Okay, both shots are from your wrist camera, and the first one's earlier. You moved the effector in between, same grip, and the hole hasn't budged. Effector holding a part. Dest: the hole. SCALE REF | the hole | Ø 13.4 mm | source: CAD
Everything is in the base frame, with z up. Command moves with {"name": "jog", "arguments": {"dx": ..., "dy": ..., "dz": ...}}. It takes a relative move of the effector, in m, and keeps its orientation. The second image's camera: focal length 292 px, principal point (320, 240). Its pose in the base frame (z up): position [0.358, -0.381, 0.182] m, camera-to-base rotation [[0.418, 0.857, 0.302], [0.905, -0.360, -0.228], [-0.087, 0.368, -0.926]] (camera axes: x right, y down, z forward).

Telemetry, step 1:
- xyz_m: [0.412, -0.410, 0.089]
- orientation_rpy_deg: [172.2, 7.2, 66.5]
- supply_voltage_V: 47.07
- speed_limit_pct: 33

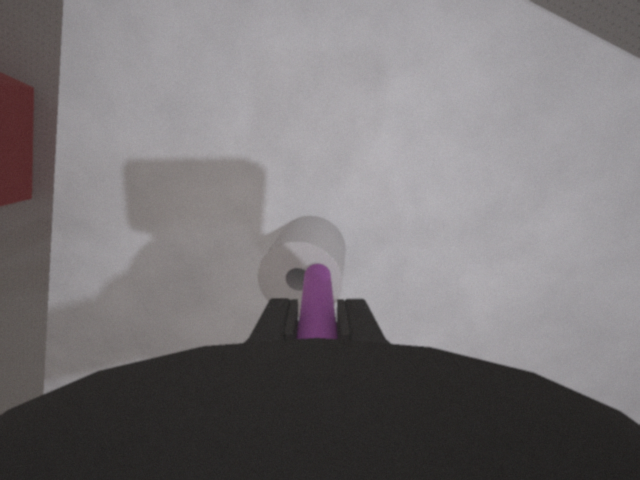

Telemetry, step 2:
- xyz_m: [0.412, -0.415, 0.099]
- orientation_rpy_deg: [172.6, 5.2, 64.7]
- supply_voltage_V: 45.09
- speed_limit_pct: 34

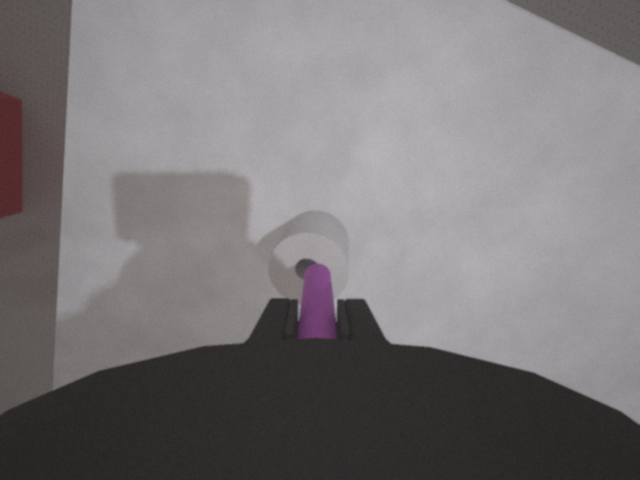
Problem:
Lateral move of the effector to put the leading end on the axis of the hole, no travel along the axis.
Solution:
{"name": "jog", "arguments": {"dx": 0.000, "dy": -0.007, "dz": 0.000}}
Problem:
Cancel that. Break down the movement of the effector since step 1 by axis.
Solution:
[0.000, -0.005, 0.010]
